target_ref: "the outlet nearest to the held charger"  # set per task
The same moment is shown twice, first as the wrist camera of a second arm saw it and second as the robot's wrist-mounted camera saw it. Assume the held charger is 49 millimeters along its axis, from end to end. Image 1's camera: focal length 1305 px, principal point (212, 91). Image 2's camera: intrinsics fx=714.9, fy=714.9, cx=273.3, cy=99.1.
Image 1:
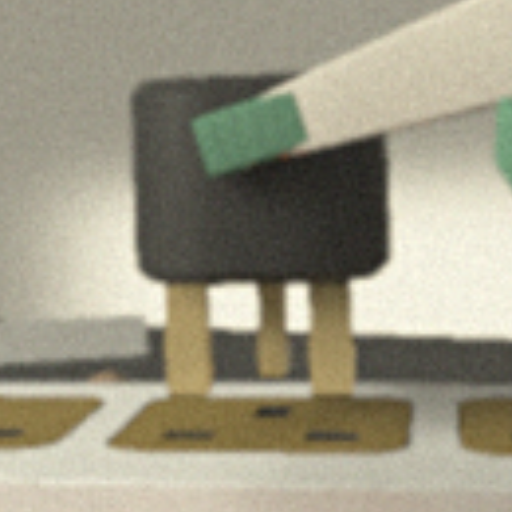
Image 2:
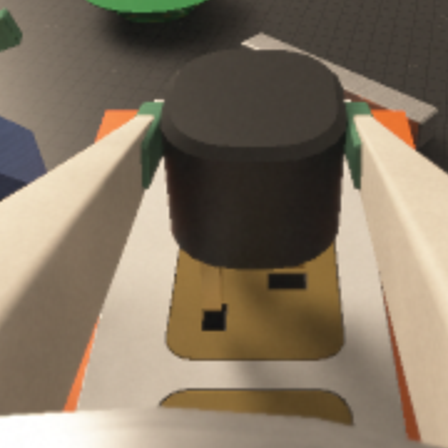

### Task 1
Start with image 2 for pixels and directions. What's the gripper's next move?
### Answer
It's lined up and straight, so push it straight in.

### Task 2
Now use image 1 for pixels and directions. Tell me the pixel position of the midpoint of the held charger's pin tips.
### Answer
(269, 382)

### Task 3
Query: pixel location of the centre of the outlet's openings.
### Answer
(267, 421)

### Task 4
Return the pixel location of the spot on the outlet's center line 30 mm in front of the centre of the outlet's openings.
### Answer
(261, 233)

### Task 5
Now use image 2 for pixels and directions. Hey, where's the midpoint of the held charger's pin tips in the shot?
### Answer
(256, 264)

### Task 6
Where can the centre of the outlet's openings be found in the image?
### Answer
(256, 280)

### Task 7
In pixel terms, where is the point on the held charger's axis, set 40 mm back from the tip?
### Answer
(254, 127)

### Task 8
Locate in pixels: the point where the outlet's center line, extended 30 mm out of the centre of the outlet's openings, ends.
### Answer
(254, 186)

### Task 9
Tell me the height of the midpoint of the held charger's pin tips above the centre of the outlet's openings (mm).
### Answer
6.2 mm

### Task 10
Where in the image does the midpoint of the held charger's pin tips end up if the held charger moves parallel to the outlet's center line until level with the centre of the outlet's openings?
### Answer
(256, 282)

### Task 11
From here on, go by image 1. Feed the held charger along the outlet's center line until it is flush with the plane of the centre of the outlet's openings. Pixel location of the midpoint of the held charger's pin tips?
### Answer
(270, 421)
